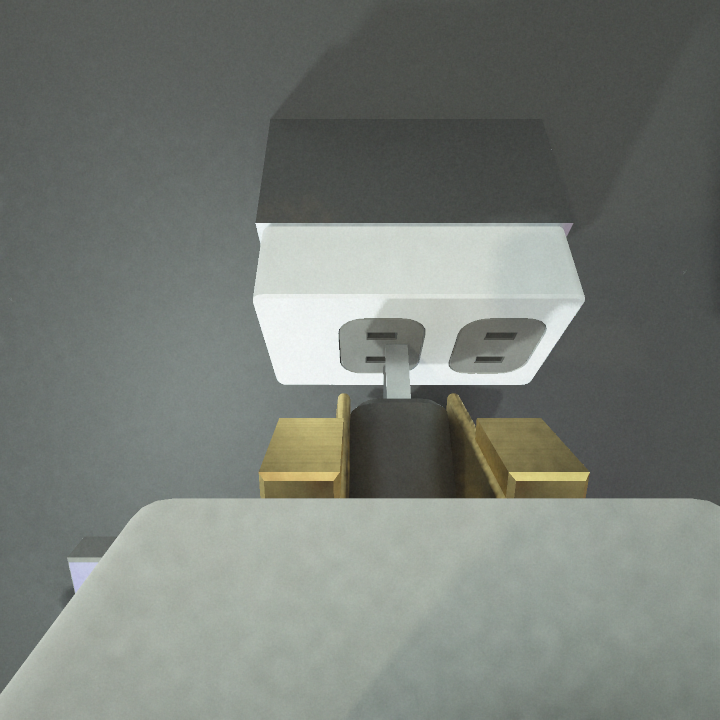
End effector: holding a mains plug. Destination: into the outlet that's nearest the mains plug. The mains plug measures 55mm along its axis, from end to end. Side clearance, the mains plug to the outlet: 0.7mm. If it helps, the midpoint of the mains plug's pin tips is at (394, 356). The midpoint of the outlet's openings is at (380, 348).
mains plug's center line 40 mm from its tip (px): (400, 492)
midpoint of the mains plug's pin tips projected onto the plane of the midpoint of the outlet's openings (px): (394, 355)
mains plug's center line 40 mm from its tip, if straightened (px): (401, 492)
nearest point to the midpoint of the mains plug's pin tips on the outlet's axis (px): (380, 349)
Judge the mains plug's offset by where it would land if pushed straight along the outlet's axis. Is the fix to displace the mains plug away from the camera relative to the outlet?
No
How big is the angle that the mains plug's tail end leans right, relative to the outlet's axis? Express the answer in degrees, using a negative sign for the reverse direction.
0
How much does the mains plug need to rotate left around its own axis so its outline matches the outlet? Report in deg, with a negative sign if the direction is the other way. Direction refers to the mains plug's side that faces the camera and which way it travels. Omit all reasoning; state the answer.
0
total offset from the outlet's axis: 5.9 mm
